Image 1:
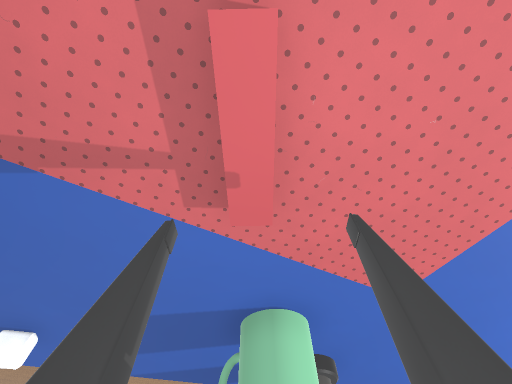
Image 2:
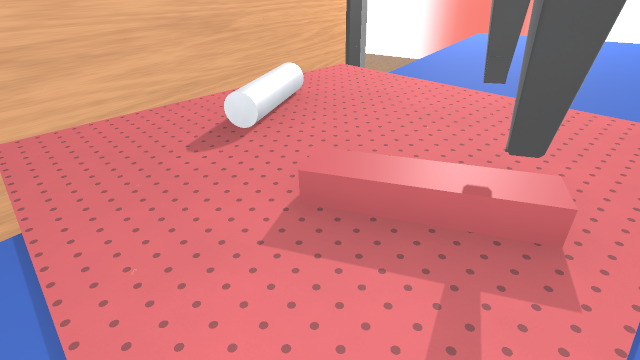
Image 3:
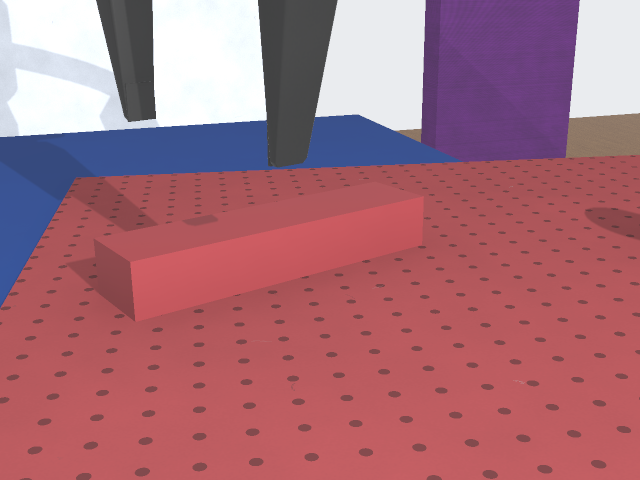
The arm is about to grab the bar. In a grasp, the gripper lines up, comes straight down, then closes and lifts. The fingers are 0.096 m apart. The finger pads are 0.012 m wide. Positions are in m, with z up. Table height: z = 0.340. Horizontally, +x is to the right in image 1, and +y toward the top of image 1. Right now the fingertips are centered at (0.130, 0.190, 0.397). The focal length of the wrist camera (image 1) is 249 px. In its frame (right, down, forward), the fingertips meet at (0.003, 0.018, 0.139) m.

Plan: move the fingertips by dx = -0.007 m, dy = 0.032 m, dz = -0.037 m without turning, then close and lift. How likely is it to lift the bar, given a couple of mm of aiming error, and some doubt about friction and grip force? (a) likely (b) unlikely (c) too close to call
c
